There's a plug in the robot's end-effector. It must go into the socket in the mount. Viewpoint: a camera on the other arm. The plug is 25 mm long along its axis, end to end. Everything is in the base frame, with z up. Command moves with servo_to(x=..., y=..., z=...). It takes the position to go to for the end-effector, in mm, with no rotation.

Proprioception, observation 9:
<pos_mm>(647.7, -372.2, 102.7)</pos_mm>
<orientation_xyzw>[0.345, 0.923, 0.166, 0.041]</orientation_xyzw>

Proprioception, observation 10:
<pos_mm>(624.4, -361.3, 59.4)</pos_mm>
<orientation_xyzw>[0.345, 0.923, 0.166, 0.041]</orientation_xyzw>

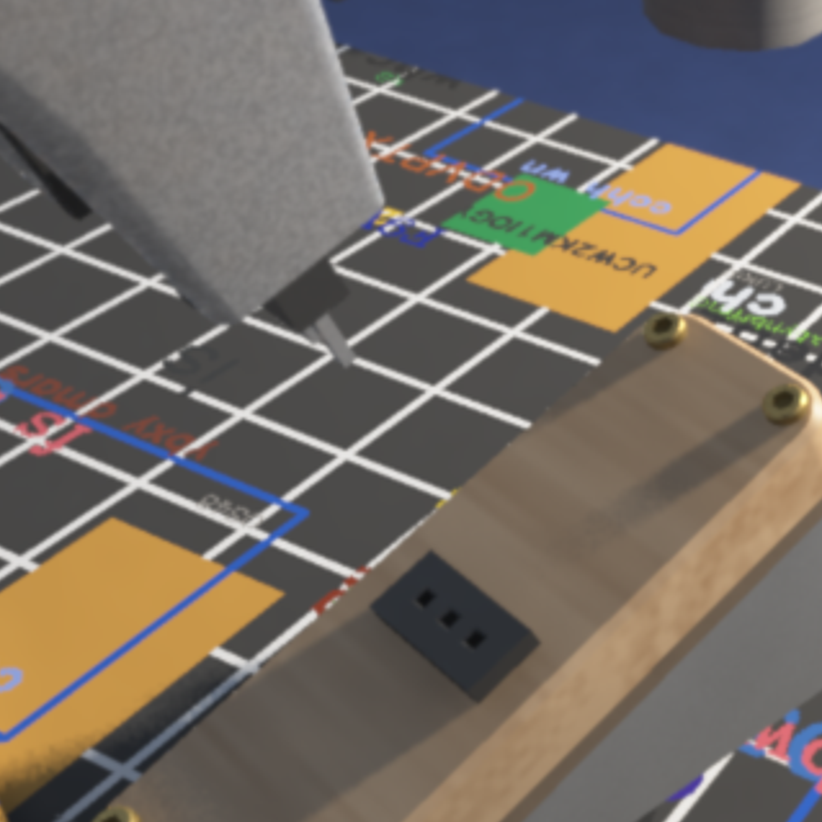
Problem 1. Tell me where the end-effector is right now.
(624.4, -361.3, 59.4)

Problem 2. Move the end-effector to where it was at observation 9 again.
servo_to(x=647.7, y=-372.2, z=102.7)
